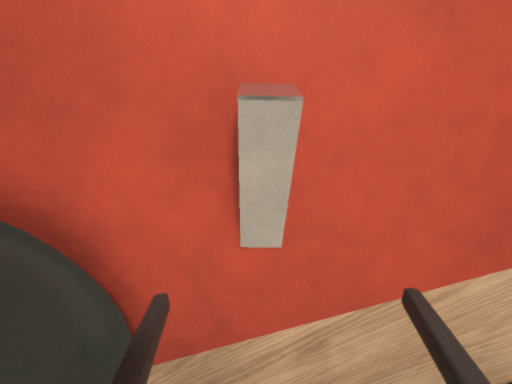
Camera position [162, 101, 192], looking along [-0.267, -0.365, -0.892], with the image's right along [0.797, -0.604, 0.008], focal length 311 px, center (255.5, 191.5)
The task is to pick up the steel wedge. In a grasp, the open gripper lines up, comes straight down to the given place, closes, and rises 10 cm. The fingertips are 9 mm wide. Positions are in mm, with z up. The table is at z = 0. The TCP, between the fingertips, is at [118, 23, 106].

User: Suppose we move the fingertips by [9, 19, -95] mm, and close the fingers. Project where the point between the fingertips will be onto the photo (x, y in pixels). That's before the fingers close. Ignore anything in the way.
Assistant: [265, 157]

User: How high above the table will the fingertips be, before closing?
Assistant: 11 mm

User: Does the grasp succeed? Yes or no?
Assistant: Yes

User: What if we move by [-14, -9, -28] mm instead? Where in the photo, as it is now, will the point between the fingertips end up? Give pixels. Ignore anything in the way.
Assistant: [266, 277]

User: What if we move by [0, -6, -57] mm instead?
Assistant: [282, 225]

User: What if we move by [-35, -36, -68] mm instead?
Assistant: [262, 274]

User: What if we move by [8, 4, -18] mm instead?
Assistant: [291, 250]
